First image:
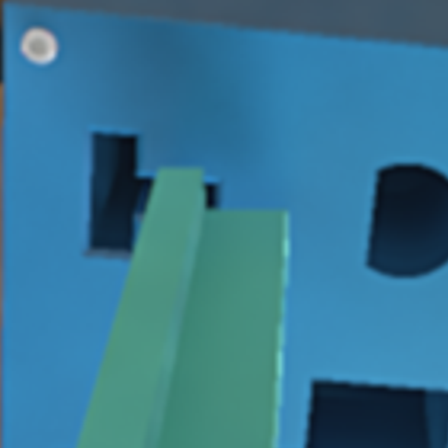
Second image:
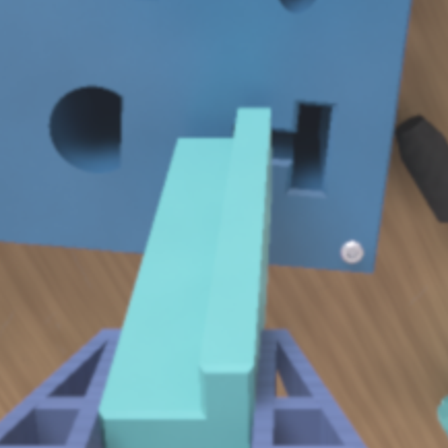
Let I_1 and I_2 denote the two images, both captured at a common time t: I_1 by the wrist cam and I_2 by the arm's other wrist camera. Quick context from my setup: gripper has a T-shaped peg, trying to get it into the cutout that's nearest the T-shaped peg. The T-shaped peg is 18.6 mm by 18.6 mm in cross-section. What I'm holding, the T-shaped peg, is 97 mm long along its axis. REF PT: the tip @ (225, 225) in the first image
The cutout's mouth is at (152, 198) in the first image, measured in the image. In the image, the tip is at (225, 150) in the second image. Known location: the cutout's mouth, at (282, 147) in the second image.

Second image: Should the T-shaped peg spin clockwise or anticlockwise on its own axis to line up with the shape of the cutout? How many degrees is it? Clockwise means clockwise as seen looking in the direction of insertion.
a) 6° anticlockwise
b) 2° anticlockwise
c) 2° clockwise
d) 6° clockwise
d
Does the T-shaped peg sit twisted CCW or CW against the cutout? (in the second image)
It sits twisted 6° CCW.
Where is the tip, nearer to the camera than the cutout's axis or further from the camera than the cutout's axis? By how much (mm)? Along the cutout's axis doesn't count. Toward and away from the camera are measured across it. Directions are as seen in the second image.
nearer, 0.4 mm
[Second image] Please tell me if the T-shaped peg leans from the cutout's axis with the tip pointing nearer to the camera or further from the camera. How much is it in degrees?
0°
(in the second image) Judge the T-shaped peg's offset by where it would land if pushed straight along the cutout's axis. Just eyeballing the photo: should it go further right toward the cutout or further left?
It should go further right.
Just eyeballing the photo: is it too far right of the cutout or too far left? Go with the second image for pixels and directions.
It's too far left.
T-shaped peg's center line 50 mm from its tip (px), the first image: (199, 383)
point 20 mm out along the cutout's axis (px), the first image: (137, 249)
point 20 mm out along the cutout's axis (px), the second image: (281, 183)
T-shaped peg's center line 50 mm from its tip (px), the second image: (206, 259)
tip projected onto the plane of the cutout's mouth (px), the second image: (227, 139)
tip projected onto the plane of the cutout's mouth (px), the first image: (227, 209)
